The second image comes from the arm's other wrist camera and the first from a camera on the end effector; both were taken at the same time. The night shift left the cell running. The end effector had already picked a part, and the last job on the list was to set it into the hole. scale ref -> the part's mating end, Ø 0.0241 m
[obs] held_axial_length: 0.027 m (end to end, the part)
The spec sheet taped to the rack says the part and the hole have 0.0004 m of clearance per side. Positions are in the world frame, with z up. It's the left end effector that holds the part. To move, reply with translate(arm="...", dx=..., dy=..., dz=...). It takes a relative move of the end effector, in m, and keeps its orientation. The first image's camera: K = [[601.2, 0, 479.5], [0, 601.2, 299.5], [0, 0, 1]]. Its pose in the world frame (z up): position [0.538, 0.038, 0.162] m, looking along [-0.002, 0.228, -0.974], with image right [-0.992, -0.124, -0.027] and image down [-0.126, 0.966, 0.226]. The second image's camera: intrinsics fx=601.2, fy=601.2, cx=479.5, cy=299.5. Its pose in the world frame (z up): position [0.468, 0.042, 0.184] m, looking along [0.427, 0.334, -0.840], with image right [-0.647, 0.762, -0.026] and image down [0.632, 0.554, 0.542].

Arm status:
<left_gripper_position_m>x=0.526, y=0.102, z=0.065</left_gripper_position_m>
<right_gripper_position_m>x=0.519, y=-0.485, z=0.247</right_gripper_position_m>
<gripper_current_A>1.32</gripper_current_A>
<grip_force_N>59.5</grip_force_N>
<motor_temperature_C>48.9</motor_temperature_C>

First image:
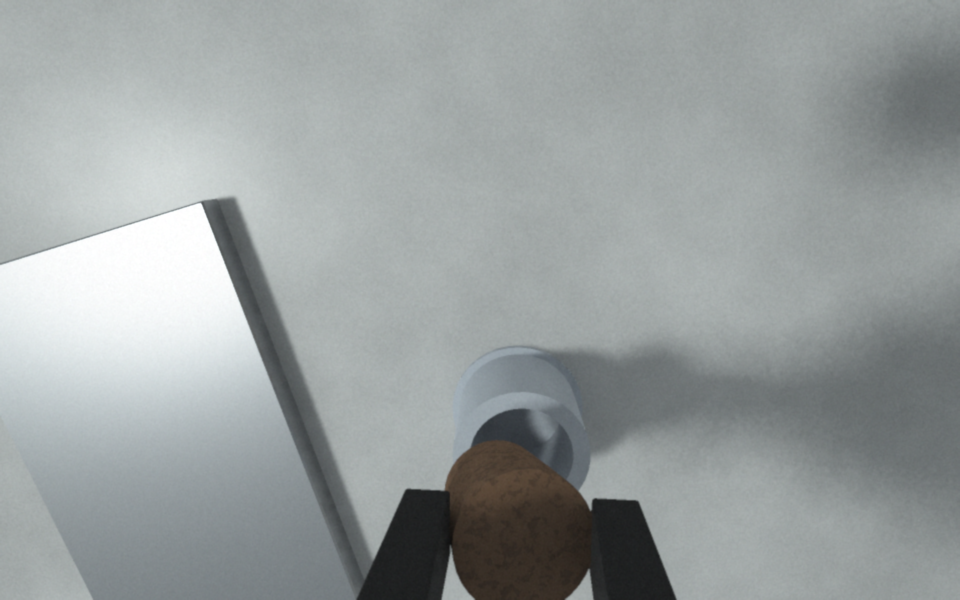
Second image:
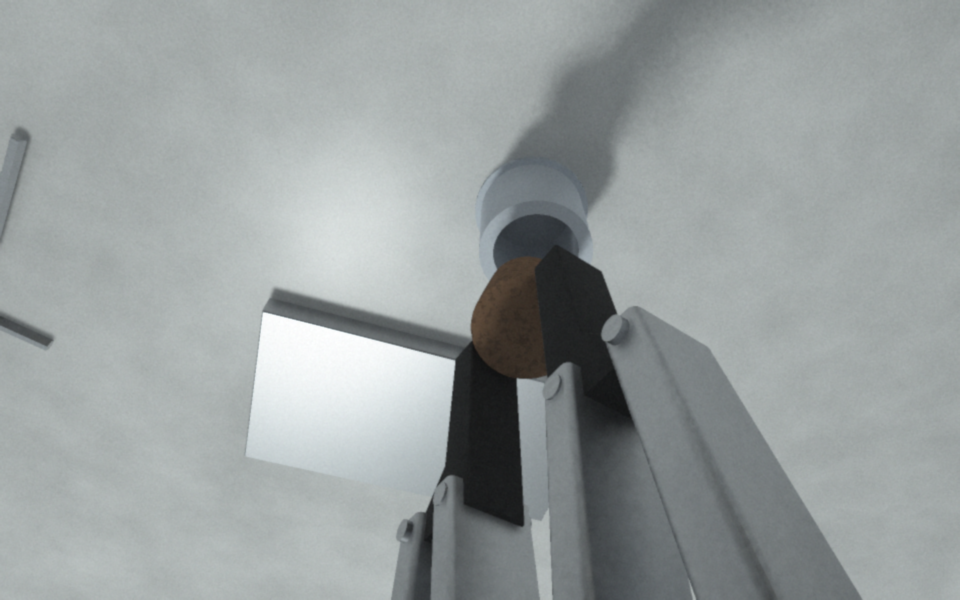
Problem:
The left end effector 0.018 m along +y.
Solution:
translate(arm="left", dx=0.000, dy=0.018, dz=0.000)
